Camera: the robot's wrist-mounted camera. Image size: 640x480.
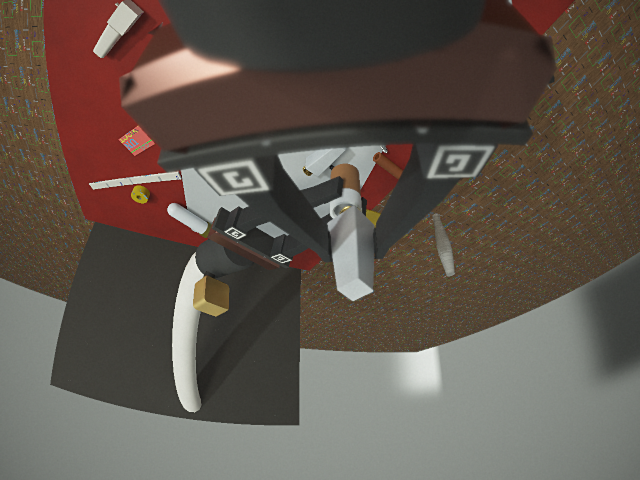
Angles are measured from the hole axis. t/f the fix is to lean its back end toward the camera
false
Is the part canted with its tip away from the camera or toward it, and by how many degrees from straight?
Tip away from the camera, 13°
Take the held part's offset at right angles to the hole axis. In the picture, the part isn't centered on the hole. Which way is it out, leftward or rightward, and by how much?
Rightward, 3 mm
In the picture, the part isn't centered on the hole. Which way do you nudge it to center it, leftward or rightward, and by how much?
Leftward, 3 mm
